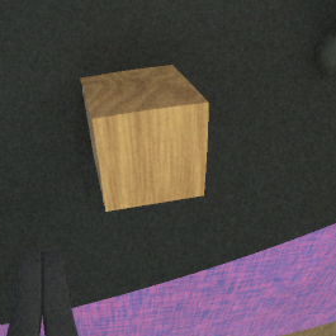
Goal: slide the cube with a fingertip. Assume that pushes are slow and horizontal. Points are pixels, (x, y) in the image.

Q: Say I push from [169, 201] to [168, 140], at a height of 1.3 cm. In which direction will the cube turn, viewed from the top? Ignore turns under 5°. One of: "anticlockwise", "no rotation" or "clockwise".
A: anticlockwise

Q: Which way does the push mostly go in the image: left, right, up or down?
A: up
